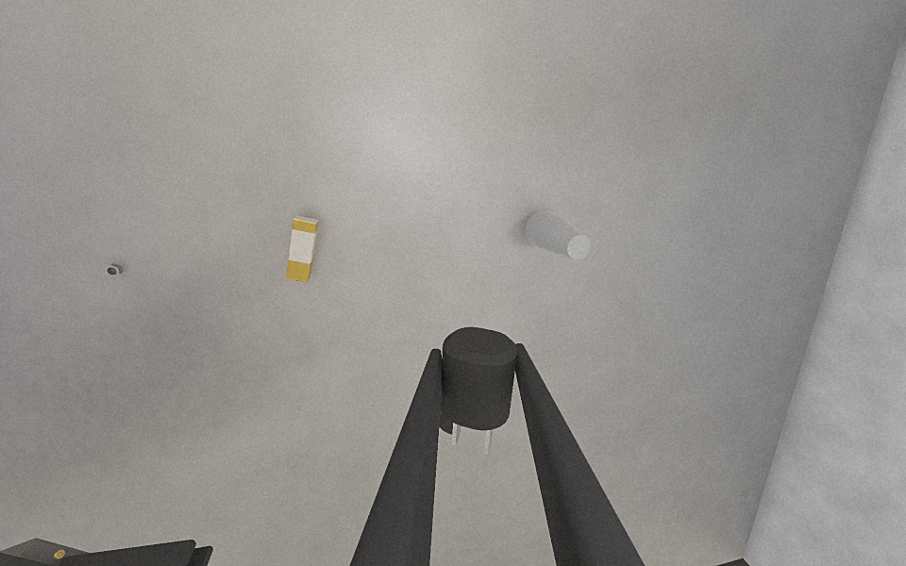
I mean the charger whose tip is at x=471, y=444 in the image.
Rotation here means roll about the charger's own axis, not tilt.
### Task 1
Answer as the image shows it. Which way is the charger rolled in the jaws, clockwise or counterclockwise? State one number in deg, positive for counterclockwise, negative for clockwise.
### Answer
-16
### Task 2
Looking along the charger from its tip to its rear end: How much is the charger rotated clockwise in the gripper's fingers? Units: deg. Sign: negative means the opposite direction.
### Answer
-16
